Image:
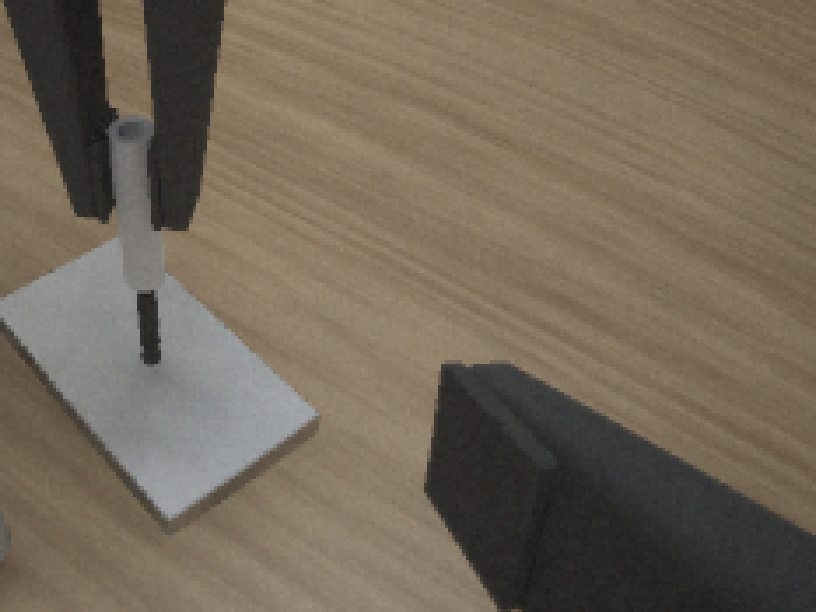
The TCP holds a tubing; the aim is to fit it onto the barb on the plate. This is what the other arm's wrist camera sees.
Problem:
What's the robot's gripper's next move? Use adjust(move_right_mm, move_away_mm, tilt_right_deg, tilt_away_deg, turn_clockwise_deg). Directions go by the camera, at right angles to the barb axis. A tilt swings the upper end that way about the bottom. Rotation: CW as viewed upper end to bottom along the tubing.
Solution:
adjust(0.0, -0.1, 0, 0, 0)

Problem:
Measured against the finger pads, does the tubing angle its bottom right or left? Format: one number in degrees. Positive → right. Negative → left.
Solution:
0

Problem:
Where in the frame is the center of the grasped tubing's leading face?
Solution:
[144, 277]

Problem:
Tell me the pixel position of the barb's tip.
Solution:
[145, 290]

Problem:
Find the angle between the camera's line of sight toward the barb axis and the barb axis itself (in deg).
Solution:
42°

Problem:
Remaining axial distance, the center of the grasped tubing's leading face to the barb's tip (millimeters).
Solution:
4.5 mm

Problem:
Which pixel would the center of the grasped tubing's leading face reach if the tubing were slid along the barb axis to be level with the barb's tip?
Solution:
[145, 290]
